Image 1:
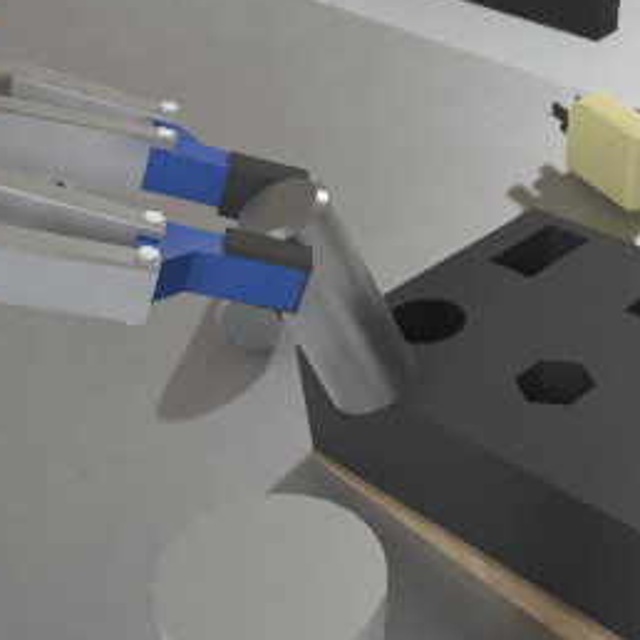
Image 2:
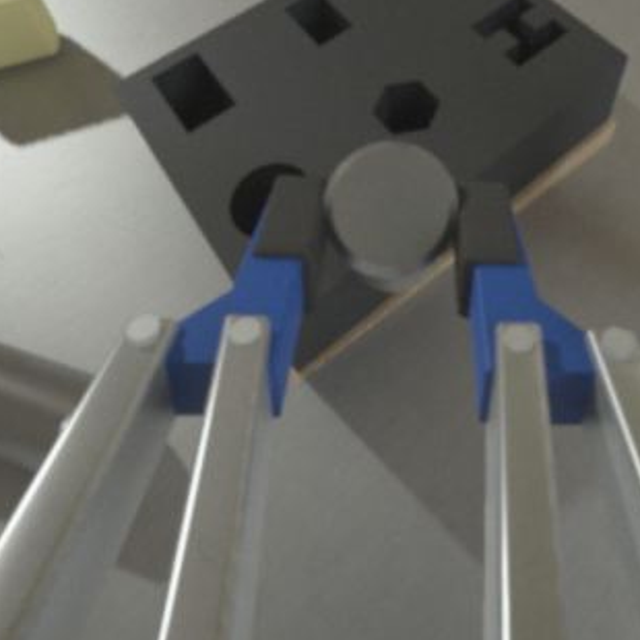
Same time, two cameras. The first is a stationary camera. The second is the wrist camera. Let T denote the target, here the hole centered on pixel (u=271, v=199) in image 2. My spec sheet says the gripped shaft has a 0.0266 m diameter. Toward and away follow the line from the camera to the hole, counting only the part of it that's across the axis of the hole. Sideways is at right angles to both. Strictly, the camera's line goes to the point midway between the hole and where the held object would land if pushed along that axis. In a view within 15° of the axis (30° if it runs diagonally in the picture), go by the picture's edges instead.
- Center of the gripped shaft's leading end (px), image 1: (376, 384)
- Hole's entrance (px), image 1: (424, 320)
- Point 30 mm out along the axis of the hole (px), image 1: (416, 238)
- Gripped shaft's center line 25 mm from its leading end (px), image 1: (342, 322)
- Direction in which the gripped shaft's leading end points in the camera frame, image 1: [0.35, 0.72, 0.60]
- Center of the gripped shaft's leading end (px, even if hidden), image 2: (393, 243)
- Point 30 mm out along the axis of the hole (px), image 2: (246, 151)
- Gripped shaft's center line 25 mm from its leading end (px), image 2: (392, 232)
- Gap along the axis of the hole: 6 mm
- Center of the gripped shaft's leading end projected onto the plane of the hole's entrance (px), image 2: (395, 251)
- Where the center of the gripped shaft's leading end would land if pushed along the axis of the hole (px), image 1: (378, 400)

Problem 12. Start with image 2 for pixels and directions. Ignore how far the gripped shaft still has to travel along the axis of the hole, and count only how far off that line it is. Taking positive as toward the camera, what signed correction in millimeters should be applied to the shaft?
-33 mm

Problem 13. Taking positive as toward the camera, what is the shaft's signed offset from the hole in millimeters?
+33 mm

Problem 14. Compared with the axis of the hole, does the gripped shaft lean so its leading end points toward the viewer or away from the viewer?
Away
